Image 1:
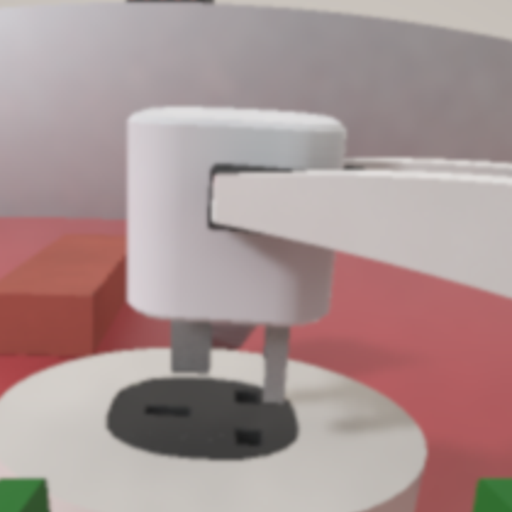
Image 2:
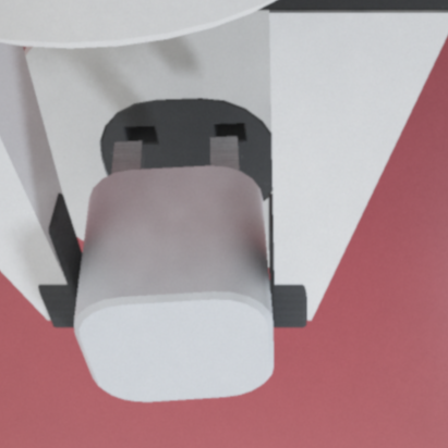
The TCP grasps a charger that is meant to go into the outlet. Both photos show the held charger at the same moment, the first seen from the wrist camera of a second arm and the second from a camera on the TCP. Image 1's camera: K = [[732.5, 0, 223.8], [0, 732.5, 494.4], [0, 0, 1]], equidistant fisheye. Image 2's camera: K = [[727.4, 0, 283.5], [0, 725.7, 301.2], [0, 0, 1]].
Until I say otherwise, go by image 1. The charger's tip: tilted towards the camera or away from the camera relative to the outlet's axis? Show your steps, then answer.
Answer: If it were straight, the charger would be seen about 71° from end-on
It's seen about 67° from end-on
Its back end leans 71 - 67 = 4° towards the camera, so its tip points away from the camera
So: Away
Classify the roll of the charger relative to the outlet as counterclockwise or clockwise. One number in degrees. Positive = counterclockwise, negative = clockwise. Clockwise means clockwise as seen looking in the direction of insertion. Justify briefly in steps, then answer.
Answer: Across its tip, its midline runs from (171, 369) to (282, 375)
Matched to the outlet, that would run from (171, 370) to (282, 375)
So it's rolled about 2° clockwise
So: -2
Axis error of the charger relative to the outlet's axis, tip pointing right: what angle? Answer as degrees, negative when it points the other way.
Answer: 1
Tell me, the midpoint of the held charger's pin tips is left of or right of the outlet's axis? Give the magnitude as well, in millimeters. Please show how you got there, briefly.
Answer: Tip at (227, 372), outlet at (203, 412)
Gap along the axis ≈ 9.0 mm
Pushed straight in, it lands at (224, 412)
Its miss has a component of 20.8 px right
Scale that way ≈ 4.74 px/mm
Offset = 20.8 / 4.74 = 4.4 mm
So: Right, 4.4 mm
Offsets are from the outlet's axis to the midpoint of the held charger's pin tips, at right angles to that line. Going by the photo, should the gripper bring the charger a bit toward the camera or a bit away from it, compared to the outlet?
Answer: A bit toward the camera, 0.9 mm.
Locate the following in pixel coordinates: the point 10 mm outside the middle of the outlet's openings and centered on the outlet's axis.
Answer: (206, 367)
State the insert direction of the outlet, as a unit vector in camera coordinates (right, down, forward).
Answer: [-0.07, 0.87, 0.48]
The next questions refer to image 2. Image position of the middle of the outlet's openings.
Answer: (190, 163)
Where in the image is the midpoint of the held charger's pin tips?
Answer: (181, 174)
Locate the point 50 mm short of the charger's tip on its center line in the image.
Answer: (179, 344)
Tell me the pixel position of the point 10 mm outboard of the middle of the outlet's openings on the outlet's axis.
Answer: (187, 190)
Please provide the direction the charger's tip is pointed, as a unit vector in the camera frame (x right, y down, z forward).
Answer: [-0.08, -0.80, 0.60]
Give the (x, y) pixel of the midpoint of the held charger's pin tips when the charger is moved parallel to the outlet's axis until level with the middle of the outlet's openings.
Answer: (184, 150)
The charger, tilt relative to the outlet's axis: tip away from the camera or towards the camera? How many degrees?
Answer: 0°
